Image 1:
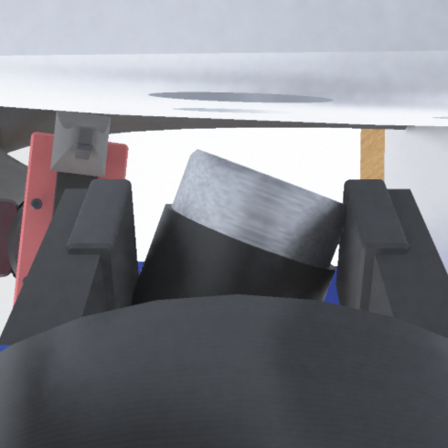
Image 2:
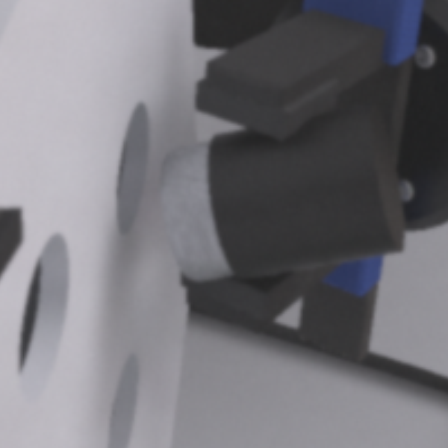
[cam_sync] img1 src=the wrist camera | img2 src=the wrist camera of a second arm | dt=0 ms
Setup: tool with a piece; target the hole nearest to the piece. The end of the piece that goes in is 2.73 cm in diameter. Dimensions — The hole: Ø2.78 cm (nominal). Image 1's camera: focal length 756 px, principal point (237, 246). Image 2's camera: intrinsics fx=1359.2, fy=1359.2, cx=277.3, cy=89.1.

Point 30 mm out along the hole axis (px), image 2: (277, 187)
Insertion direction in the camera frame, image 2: [-0.99, -0.12, 0.11]

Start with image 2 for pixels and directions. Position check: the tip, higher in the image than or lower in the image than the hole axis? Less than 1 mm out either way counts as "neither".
Lower

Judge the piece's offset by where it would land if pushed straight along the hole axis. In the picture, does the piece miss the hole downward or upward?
It misses downward in the picture.
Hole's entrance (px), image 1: (241, 98)
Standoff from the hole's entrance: 12.0 mm

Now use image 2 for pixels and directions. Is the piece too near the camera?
Yes

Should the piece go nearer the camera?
No
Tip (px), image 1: (272, 176)
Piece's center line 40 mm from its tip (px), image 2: (376, 179)
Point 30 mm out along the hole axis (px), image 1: (235, 294)
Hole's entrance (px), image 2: (133, 168)

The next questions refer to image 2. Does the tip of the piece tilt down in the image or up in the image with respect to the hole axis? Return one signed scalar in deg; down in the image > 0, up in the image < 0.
17

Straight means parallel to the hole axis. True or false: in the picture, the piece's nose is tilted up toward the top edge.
False
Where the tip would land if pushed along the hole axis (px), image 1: (275, 101)
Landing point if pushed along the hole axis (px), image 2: (124, 207)
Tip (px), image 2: (182, 214)
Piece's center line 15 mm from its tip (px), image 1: (240, 263)

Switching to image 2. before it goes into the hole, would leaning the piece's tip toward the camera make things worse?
no

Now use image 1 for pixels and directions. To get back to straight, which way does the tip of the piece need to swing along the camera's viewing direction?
Toward the camera

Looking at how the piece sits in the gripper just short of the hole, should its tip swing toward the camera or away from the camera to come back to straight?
Its tip should swing 2° toward the camera.

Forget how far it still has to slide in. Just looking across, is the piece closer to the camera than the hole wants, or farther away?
farther away

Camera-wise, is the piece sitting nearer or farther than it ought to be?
farther
